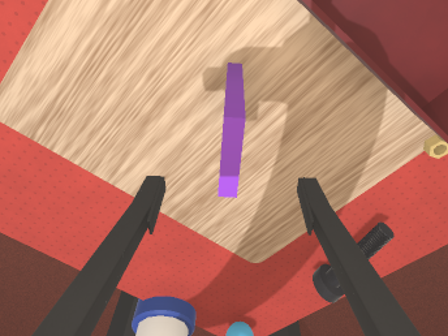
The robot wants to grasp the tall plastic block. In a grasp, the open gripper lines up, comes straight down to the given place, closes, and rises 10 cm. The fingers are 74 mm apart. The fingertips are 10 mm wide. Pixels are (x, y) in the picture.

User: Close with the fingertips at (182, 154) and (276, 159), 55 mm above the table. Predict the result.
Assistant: It's held firmly, and lifts cleanly.
